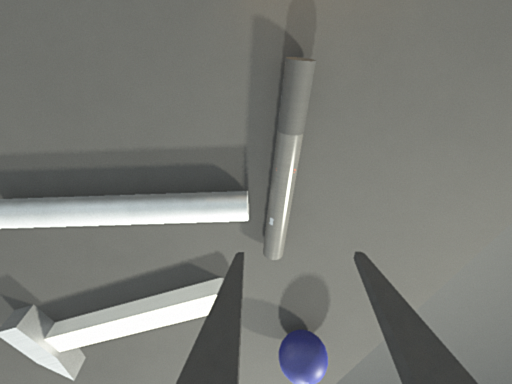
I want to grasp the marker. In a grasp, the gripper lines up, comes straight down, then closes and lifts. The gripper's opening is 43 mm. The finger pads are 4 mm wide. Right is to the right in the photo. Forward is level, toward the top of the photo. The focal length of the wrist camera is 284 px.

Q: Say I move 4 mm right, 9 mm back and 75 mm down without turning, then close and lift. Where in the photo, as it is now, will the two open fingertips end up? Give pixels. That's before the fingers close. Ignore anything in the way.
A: [254, 181] and [322, 181]

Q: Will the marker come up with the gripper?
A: No.

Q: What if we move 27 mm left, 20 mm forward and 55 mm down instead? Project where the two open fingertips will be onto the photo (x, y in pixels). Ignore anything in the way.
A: [196, 152] and [278, 152]

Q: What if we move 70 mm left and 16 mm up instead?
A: [38, 289] and [164, 289]

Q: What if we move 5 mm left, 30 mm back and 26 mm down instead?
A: [237, 263] and [319, 263]

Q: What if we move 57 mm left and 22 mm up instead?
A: [67, 303] and [199, 302]

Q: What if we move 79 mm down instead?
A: [248, 166] and [316, 166]

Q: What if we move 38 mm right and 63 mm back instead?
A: [321, 347] and [406, 347]
